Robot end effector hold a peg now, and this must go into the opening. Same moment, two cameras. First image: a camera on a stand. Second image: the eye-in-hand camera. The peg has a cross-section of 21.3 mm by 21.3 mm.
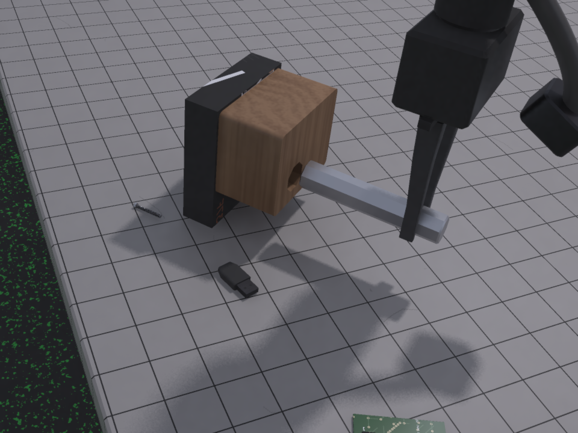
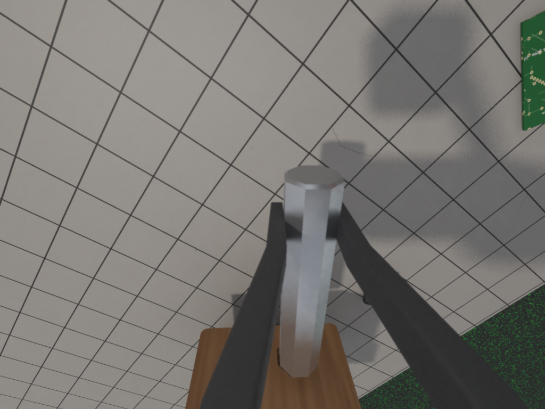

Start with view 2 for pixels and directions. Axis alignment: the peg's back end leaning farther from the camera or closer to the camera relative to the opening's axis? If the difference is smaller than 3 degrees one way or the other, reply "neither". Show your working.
Tip at (298, 358)
50 mm back along its center line: (303, 297)
If it were straight, that would be at (303, 297)
The difference has a component of 0.9 px farther from the camera
At about 1.62 px/mm, that's 0.9 / 1.62 = 0.6 mm
Its back end leans asin(0.6 / 50) = 1° that way, so its tip points closer to the camera
Answer: neither

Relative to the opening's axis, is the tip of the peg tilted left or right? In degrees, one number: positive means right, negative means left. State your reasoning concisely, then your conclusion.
Tip at (298, 358)
50 mm back along its center line: (303, 297)
If it were straight, that would be at (303, 297)
The difference has a component of 0.2 px left
At about 2.09 px/mm, that's 0.2 / 2.09 = 0.1 mm
Its back end leans asin(0.1 / 50) = 0° that way
Answer: 0

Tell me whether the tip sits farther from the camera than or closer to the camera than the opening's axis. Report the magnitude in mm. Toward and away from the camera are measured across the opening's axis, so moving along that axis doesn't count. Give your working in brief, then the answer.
View 2: tip at (298, 358), opening at (296, 355)
View 1: tip at (305, 173), opening at (294, 176)
Let g be the gap along the axis, d the offset away from view 2's camera, and s the offset to the right in view 2
s ≈ 1.3 mm
In view 2 it looks -1.3 mm out along the axis: 0.52 g + 0.85 d - 0.01 s = -1.3
In view 1 it looks 6.6 mm out along the axis: 0.94 g + 0.14 d - 0.29 s = 6.6
Solving: g = 8.4 mm, d = -6.7 mm
Answer: Closer, 6.7 mm
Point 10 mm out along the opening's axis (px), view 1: (306, 181)
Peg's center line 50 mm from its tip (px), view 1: (363, 197)
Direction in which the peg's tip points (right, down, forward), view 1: [-0.87, -0.38, 0.32]
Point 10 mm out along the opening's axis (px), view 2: (296, 345)
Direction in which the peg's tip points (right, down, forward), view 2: [0.00, 0.88, 0.48]
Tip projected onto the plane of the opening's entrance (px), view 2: (297, 367)
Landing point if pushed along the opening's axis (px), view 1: (295, 169)
